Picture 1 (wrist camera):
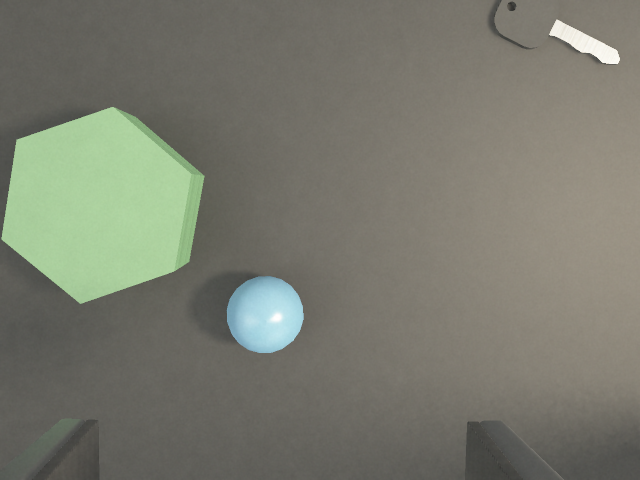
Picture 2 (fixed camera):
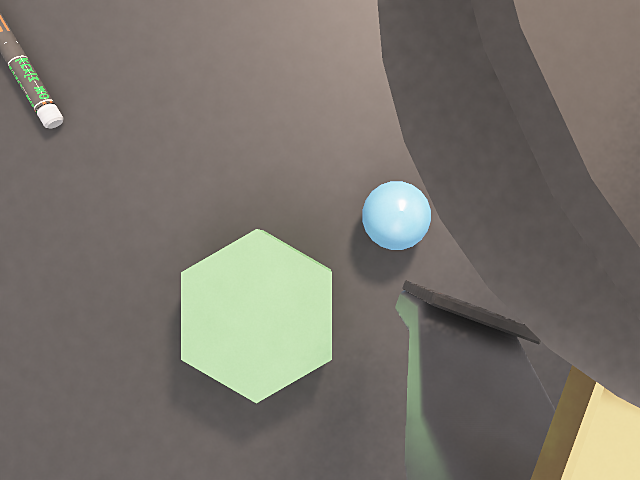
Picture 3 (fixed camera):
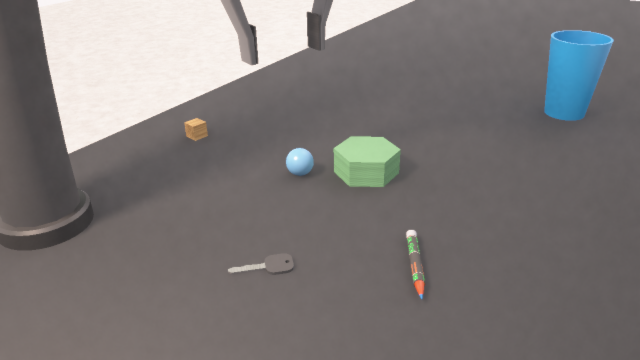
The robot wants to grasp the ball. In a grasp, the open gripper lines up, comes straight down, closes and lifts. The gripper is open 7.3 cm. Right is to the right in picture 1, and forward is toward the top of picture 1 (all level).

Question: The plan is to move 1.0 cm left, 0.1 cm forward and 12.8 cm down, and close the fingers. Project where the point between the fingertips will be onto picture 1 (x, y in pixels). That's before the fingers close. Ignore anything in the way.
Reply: [268, 321]

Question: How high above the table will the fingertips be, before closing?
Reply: 1.4 cm

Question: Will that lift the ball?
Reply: Yes

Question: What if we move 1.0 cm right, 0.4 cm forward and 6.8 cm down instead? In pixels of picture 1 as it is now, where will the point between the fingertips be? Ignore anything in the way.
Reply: [322, 356]

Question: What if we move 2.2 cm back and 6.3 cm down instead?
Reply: [289, 441]

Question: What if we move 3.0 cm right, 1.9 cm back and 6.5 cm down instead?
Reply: [384, 428]

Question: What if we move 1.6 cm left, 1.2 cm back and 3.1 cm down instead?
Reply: [223, 460]

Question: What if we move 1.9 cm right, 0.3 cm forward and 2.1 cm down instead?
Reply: [364, 414]

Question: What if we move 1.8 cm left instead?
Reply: [192, 473]

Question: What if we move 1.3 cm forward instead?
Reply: [284, 410]
